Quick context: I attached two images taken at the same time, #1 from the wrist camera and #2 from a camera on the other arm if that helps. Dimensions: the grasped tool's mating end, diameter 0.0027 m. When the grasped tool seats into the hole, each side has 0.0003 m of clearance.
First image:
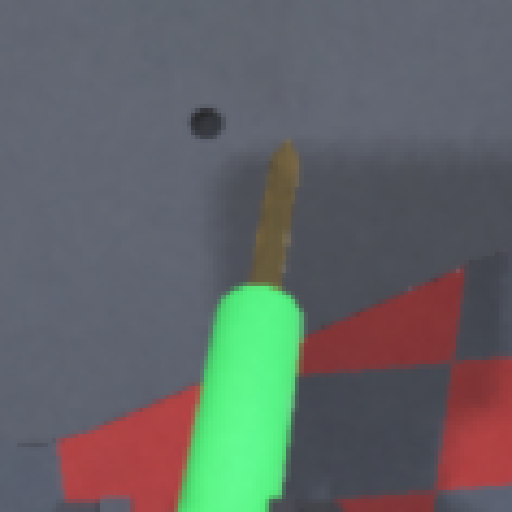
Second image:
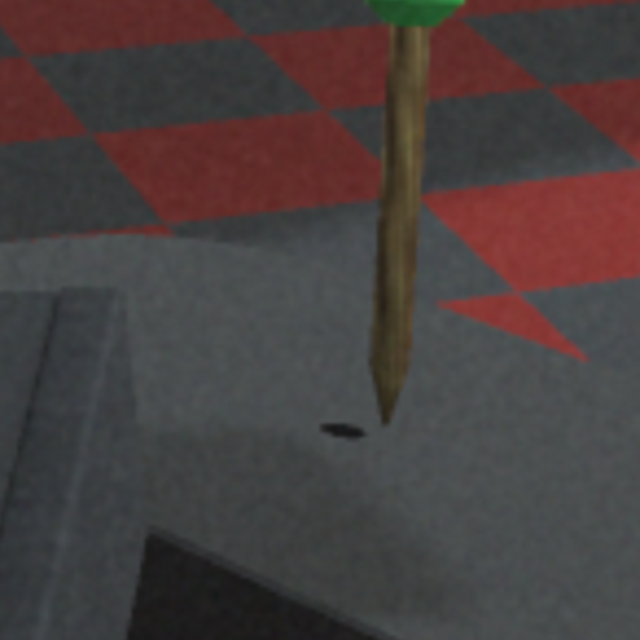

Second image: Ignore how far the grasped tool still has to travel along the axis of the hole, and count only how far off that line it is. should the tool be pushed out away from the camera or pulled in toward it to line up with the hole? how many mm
pushed out away from the camera, 7.2 mm
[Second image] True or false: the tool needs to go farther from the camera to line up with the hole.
True
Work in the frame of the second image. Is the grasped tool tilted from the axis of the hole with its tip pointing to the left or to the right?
Right
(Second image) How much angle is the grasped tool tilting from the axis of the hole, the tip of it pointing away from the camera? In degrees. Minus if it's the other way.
-5
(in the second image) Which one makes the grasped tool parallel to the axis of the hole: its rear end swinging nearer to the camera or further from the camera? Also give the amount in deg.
Nearer, 5°
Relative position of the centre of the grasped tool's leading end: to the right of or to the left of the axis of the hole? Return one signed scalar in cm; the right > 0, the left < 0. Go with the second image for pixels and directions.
0.28
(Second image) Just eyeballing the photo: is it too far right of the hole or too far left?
It's too far right.
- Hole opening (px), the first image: [206, 123]
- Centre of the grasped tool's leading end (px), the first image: [288, 139]
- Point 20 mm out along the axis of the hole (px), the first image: [207, 229]
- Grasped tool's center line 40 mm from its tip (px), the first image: [243, 417]
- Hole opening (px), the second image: [342, 430]
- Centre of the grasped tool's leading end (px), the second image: [385, 425]
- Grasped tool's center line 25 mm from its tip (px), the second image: [409, 47]
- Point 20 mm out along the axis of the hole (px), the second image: [392, 146]
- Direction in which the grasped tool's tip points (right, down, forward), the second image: [-0.06, 1.00, 0.03]
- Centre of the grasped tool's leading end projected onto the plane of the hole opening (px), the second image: [378, 468]
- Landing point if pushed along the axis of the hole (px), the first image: [287, 125]
